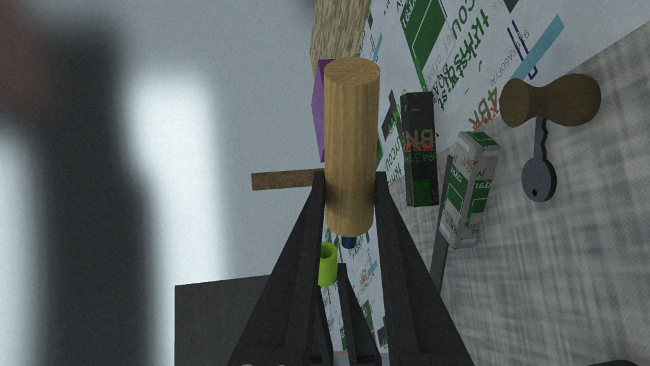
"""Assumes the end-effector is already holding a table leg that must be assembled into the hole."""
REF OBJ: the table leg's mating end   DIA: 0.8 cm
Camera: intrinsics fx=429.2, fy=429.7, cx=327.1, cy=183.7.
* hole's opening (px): [324, 251]
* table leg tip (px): [348, 243]
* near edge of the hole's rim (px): [324, 258]
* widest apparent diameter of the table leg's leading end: 15 px
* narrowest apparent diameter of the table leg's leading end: 12 px
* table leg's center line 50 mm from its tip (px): [350, 172]
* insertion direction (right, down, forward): [0.02, 0.71, 0.70]
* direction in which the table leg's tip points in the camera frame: [0.02, 0.71, 0.70]
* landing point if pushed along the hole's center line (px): [348, 250]
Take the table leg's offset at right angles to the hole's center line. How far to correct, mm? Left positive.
12.7 mm
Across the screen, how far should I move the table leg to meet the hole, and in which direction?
12.7 mm to the left
